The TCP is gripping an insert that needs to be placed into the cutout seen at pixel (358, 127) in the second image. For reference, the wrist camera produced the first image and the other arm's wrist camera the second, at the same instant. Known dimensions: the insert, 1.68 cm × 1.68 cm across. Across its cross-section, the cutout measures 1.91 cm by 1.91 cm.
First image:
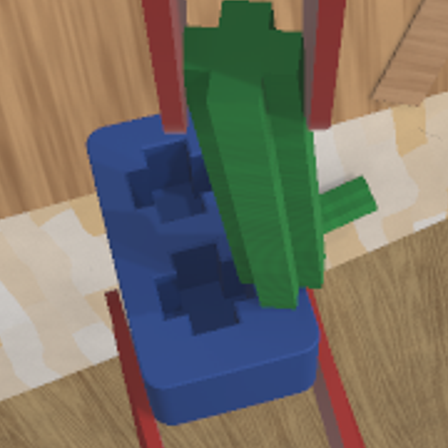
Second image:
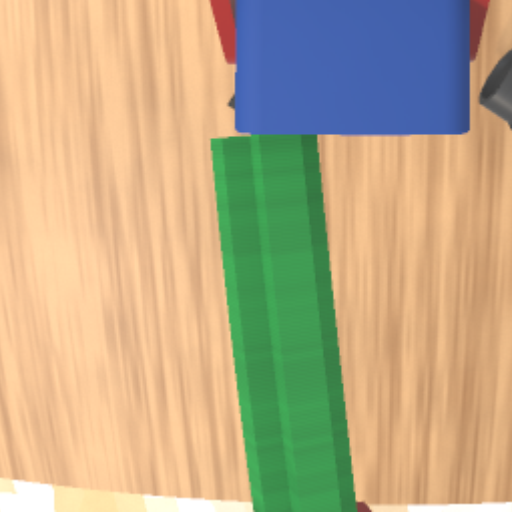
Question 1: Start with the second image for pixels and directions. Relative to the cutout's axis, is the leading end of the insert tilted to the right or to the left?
left
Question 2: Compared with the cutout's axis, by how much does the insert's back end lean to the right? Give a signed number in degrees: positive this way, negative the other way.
6
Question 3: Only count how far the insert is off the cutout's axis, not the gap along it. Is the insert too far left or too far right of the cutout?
left
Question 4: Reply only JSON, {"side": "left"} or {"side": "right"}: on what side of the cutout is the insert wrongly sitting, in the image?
{"side": "left"}
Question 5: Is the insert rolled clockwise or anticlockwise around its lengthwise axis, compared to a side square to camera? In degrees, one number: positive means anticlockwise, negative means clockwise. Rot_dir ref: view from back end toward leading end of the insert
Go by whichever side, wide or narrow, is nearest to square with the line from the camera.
-19
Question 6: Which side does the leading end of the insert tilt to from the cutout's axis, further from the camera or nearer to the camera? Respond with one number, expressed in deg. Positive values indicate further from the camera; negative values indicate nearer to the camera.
4
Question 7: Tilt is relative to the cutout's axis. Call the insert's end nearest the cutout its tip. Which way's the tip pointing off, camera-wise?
Away from the camera.
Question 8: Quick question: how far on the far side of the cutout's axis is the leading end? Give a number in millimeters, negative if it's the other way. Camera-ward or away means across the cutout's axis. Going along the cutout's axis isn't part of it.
-1.1
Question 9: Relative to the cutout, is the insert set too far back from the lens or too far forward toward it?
Too far forward toward the lens, 1.1 mm.
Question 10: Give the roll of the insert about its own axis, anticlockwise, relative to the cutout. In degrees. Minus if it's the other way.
-23
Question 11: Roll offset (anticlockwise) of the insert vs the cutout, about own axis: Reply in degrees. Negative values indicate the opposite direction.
-23
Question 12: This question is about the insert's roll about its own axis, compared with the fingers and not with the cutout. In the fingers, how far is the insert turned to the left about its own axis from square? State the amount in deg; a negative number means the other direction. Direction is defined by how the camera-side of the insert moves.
-8
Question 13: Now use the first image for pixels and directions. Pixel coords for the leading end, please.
[283, 269]
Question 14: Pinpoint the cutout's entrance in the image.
[204, 286]
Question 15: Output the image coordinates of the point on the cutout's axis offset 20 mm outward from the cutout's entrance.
[198, 239]
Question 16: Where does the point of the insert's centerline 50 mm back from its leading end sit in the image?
[261, 160]
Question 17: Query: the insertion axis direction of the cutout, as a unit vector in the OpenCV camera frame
[0.01, 0.60, 0.80]
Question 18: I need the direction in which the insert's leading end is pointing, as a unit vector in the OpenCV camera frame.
[0.09, 0.51, 0.85]
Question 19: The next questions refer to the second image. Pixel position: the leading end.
[263, 134]
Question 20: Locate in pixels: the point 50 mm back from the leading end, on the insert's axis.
[293, 417]
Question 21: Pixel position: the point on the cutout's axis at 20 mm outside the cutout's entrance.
[357, 241]
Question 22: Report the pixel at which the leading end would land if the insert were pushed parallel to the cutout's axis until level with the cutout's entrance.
[263, 127]
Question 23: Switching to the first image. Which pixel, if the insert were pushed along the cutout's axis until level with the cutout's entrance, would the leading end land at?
[283, 272]
